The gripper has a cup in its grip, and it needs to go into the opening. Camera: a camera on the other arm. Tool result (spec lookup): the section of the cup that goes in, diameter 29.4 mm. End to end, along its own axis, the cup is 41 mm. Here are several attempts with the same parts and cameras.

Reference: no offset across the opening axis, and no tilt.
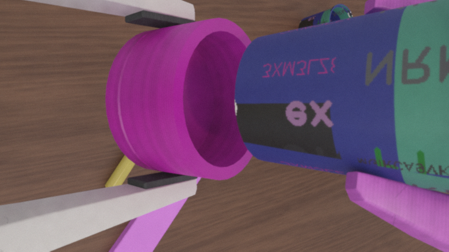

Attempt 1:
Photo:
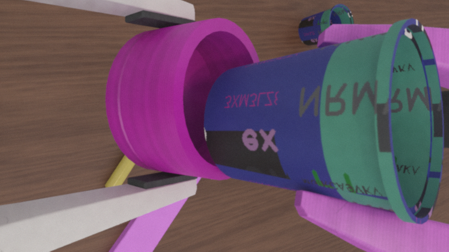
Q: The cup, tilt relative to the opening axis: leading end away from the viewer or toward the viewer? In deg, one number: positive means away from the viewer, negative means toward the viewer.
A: 6
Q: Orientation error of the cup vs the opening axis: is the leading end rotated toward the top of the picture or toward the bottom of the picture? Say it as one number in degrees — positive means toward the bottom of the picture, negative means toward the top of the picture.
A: 2

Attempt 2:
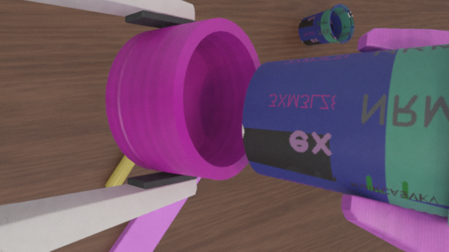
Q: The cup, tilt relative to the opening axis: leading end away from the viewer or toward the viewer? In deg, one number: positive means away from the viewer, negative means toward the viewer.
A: -3
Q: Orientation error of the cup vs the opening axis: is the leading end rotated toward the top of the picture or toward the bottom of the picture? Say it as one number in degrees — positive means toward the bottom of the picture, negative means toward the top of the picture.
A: -2

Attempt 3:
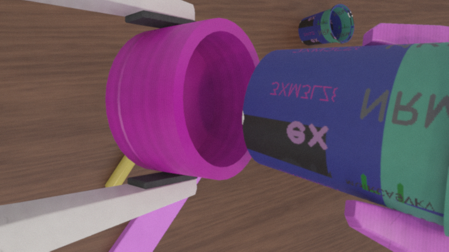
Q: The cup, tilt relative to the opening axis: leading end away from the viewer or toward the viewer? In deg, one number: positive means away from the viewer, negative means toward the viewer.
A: 3
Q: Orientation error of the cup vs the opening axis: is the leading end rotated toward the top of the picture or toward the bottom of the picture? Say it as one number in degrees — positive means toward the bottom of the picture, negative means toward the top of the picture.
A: -7

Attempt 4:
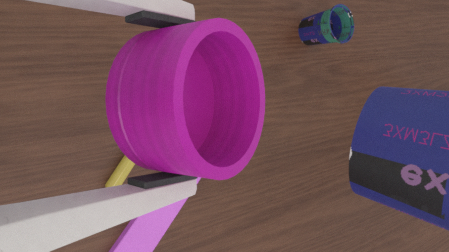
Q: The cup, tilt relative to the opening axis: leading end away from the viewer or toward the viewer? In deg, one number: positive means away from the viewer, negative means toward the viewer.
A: 4
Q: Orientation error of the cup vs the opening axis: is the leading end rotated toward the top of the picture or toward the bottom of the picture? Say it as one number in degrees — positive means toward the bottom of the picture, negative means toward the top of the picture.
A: -10

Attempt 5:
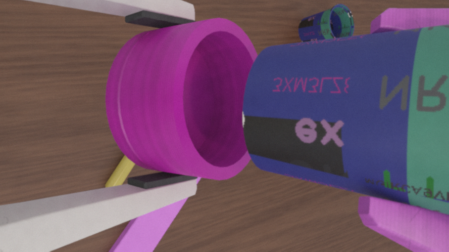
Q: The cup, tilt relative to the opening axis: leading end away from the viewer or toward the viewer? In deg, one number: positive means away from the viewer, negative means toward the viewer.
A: -2
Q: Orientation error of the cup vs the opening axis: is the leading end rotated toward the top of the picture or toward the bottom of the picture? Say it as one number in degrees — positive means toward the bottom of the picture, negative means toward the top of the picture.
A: -3

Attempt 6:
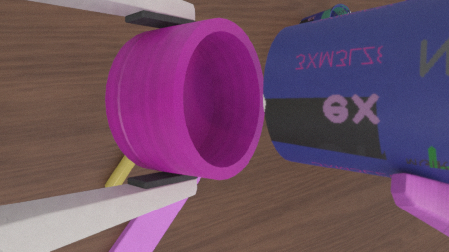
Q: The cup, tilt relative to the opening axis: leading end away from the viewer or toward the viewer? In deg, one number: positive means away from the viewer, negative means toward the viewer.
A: 0
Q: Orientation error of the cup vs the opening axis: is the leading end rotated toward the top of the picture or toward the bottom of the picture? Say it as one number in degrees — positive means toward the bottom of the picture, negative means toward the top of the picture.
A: 0

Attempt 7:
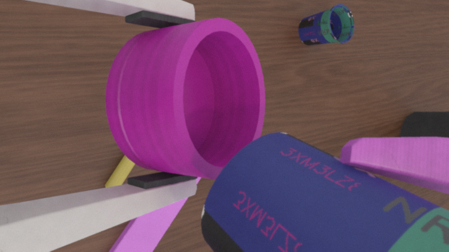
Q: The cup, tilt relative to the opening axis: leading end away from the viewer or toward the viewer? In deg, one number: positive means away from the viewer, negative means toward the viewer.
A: 10
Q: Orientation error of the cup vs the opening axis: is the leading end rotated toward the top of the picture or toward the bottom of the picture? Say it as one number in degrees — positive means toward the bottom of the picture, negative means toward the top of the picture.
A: -24
